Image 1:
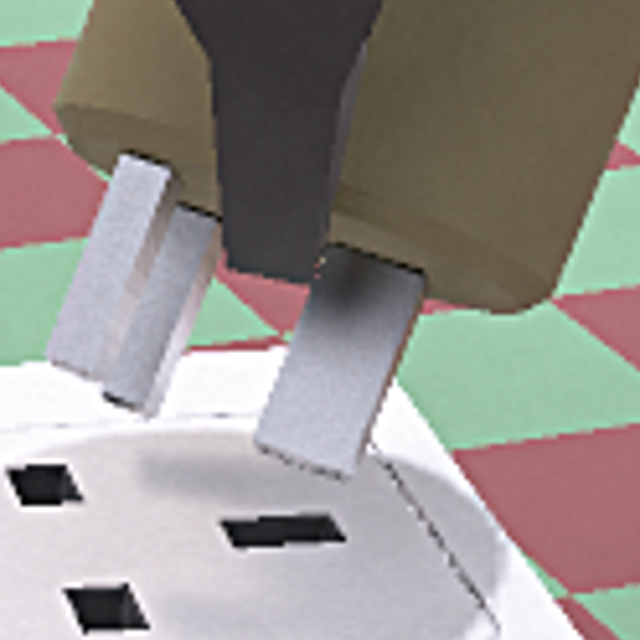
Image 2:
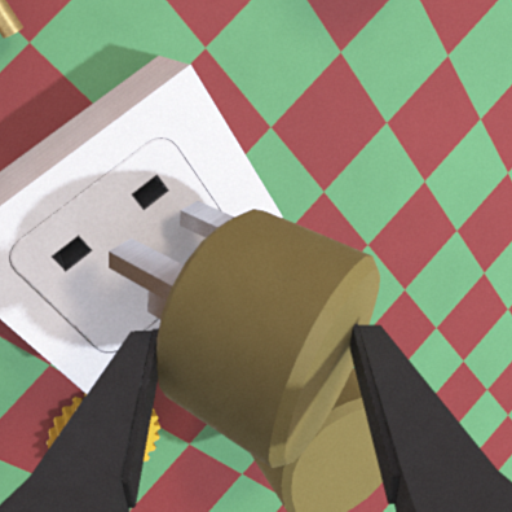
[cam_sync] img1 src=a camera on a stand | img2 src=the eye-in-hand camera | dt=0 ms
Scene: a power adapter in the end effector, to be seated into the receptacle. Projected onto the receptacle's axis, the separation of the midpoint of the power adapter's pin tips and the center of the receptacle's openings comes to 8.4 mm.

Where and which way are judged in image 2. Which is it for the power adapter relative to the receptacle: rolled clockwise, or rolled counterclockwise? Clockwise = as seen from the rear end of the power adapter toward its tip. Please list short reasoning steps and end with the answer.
Across its tip, its midline runs from (151, 306) to (155, 222)
Matched to the receptacle, that would run from (168, 289) to (136, 240)
So it's rolled about 31° clockwise
Answer: clockwise

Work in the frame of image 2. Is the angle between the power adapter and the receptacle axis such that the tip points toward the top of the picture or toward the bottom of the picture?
up

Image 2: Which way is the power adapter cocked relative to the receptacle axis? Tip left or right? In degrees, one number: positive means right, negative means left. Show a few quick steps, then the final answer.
Tip at (153, 266)
30 mm back along its center line: (267, 328)
If it were straight, that would be at (205, 338)
The difference has a component of 75.8 px right
At about 4.99 px/mm, that's 75.8 / 4.99 = 15.2 mm
Its rear end leans asin(15.2 / 30) = 30° that way, so its tip points left
Answer: -30

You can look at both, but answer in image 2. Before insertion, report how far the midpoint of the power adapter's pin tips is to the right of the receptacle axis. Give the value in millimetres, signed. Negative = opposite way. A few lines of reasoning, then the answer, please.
Tip at (153, 266), receptacle at (135, 250)
Gap along the axis ≈ 8.4 mm
Pushed straight in, it lands at (142, 251)
Its miss has a component of 7.2 px right
Scale that way ≈ 4.2 px/mm
Offset = 7.2 / 4.2 = 1.7 mm
Answer: 1.7
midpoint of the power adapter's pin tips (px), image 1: (211, 432)
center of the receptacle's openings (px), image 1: (190, 536)
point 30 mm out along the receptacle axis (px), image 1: (220, 177)
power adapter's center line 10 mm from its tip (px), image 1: (259, 312)
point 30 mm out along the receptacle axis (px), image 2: (179, 314)
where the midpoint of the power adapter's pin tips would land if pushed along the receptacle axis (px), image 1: (203, 529)
